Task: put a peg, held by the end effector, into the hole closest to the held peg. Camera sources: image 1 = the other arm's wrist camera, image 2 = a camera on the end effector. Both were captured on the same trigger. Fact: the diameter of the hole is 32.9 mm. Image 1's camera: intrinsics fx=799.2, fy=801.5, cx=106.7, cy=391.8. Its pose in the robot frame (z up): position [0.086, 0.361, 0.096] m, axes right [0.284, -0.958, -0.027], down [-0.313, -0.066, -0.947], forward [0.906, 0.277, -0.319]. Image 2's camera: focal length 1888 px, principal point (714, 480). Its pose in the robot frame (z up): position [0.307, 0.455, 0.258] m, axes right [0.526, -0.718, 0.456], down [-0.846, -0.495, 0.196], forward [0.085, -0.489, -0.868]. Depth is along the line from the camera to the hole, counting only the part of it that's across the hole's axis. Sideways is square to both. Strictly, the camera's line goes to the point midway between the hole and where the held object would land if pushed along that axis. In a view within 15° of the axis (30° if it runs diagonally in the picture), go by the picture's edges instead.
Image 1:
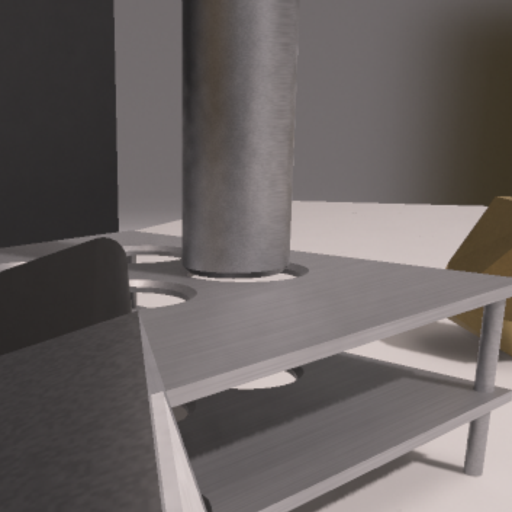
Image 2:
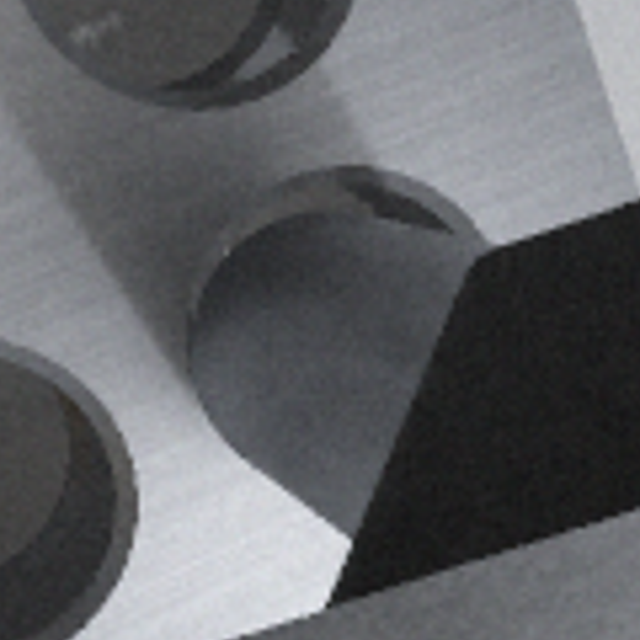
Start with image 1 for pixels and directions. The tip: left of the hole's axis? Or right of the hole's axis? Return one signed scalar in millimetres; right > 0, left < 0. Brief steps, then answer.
Tip at (235, 270), hole at (243, 269)
Gap along the axis ≈ 0.3 mm
Pushed straight in, it lands at (235, 271)
Its miss has a component of 8.6 px left
Scale that way ≈ 3.51 px/mm
Offset = 8.6 / 3.51 = 2.5 mm
Answer: -2.5
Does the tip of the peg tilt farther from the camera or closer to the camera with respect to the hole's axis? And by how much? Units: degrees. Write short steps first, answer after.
If it were straight, the peg would be seen about 80° from end-on
It's seen about 80° from end-on
Its tail end leans 80 - 80 = 0°
Answer: 0°
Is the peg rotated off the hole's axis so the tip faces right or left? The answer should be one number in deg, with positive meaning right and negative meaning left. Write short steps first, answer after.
Tip at (235, 270)
50 mm back along its center line: (238, 83)
If it were straight, that would be at (239, 83)
The difference has a component of 1.2 px left
At about 3.8 px/mm, that's 1.2 / 3.8 = 0.3 mm
Its tail end leans asin(0.3 / 50) = 0° that way
Answer: 0
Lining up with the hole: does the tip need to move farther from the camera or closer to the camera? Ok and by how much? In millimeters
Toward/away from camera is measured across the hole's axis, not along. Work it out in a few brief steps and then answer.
Image 1: tip at (235, 270), hole at (243, 269)
Image 2: tip at (325, 347), hole at (354, 333)
Let g be the gap along the axis, d the offset away from image 1's camera, and s the offset to the right in image 1
s ≈ -2.4 mm
In image 1 it looks -0.2 mm out along the axis: 0.98 g + 0.17 d = -0.2
In image 2 it looks 2.6 mm across the axis (down is positive): -1.0 d + 0.03 s = 2.6
Solving: g = 0.3 mm, d = -2.7 mm
Answer: farther, 2.7 mm
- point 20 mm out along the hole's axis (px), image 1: (245, 198)
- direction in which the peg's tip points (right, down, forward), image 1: [0.03, 0.95, 0.31]
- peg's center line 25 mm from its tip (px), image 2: (394, 379)
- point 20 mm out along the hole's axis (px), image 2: (411, 359)
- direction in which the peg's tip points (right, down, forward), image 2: [-0.45, -0.19, 0.87]
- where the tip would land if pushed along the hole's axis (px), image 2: (324, 346)
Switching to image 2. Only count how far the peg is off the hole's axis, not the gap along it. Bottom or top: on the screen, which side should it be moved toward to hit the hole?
top
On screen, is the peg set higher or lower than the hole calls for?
lower
